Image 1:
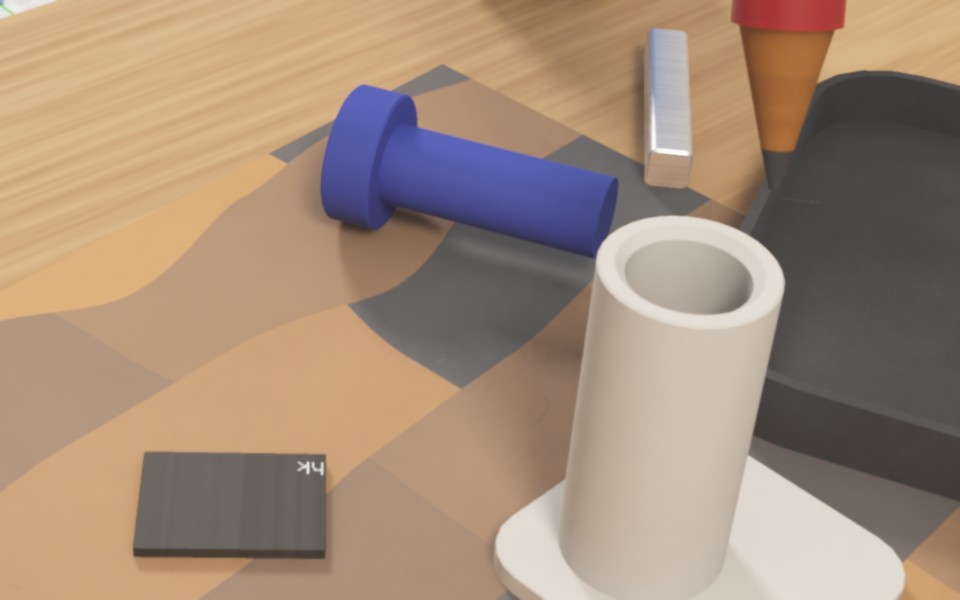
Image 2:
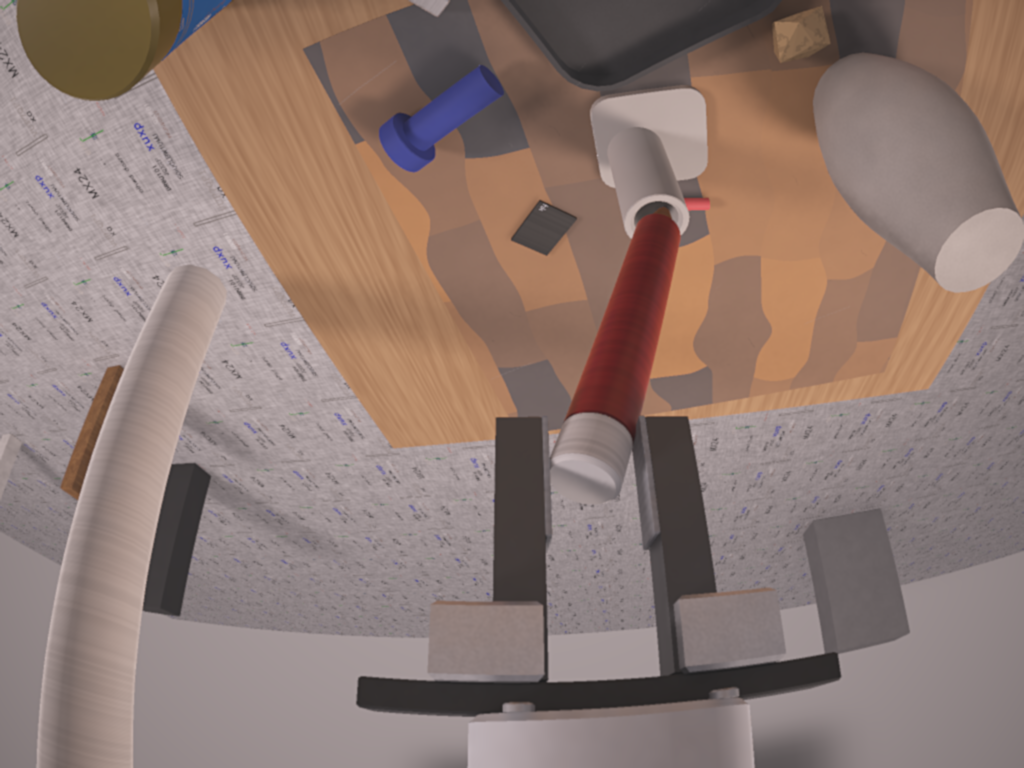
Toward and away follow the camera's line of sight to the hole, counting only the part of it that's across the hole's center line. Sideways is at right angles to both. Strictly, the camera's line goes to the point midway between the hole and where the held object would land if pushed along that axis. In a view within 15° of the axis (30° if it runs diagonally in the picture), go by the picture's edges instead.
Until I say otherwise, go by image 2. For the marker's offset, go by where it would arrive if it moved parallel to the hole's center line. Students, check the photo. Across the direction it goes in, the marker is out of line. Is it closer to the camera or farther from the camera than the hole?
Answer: Closer

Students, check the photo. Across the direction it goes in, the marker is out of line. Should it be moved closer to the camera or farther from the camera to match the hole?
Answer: Farther

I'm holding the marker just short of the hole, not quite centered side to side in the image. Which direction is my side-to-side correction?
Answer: Leftward.

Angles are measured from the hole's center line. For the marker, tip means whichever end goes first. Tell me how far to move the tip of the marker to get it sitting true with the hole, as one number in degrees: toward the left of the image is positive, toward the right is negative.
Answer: 14°

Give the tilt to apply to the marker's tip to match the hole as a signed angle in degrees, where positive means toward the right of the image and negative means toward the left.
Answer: -14°

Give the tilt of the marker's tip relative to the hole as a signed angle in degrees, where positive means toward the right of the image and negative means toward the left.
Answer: +14°

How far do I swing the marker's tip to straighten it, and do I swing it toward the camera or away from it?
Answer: 17°, toward the camera

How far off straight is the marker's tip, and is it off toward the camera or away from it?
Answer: 17°, away from the camera

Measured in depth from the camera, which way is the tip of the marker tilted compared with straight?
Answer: Away from the camera
